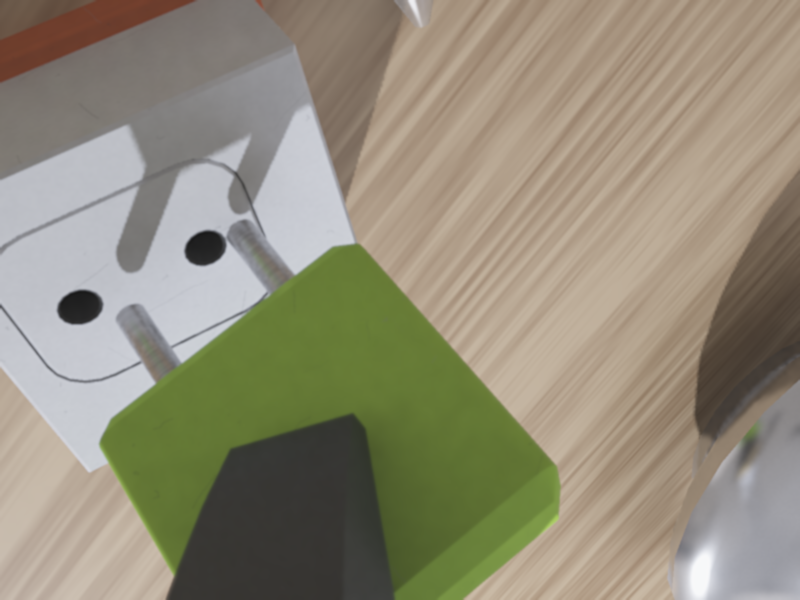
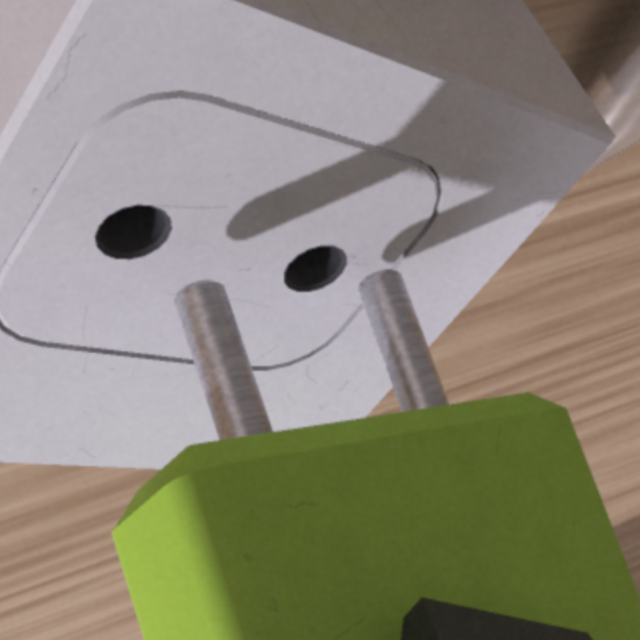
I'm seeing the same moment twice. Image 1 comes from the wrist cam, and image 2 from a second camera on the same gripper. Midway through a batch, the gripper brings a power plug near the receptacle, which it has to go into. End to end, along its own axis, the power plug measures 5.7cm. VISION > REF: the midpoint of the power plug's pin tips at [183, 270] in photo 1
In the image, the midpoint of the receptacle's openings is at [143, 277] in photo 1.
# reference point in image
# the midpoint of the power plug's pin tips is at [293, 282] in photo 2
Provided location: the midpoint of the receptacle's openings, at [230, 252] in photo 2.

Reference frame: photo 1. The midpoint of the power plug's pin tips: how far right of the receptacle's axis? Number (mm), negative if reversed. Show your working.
Tip at [183, 270], receptacle at [143, 277]
Gap along the axis ≈ 2.8 mm
Pushed straight in, it lands at [178, 259]
Its miss has a component of 39.0 px right
Scale that way ≈ 7.27 px/mm
Offset = 39.0 / 7.27 = 5.4 mm
Final answer: +5.4
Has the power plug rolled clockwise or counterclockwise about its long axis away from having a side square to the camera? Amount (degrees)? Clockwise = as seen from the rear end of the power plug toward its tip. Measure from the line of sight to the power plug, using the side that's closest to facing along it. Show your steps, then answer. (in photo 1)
Across its tip, its midline runs from [116, 322] to [250, 219]
Square to the camera, that would run from [113, 319] to [252, 223]
So it's rolled about 5° counterclockwise
Final answer: Counterclockwise, 5°
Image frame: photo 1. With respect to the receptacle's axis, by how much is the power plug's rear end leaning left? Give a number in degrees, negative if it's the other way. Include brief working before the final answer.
Tip at [183, 270]
50 mm back along its center line: [394, 561]
If it were straight, that would be at [316, 553]
The difference has a component of 75.0 px right
At about 9.48 px/mm, that's 75.0 / 9.48 = 7.9 mm
Its rear end leans asin(7.9 / 50) = 9° that way, so its tip points left
Final answer: -9
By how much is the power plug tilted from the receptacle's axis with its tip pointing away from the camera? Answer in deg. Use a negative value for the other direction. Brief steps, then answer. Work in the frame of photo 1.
If it were straight, the power plug would be seen about 38° from end-on
It's seen about 53° from end-on
Its rear end leans 53 - 38 = 15° away from the camera, so its tip points toward the camera
Final answer: -15
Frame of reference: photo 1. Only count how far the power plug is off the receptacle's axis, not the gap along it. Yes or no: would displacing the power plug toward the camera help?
No
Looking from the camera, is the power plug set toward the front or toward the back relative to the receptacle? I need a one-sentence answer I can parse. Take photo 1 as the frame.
It is set toward the front.
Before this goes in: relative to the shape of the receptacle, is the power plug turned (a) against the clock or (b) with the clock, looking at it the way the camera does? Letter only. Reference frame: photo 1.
a
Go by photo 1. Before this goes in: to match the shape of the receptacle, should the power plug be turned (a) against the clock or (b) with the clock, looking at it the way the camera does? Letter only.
b
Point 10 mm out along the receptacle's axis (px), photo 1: [161, 320]
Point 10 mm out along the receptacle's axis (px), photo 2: [270, 339]
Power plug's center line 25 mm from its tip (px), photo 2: [385, 546]
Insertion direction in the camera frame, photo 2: [-0.42, -0.79, 0.45]
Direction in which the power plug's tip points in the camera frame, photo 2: [-0.34, -0.92, 0.19]
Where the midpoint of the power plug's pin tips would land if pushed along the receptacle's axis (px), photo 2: [281, 259]
